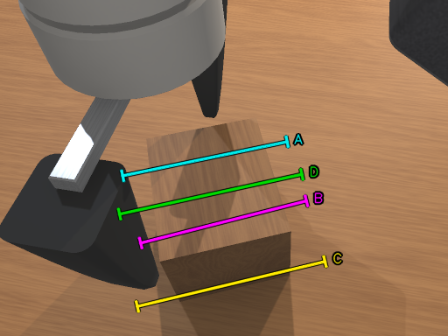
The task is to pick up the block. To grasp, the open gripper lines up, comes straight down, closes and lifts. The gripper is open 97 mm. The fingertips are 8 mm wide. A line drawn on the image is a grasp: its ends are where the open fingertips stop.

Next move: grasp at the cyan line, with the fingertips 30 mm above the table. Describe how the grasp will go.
It's held firmly, and lifts cleanly.
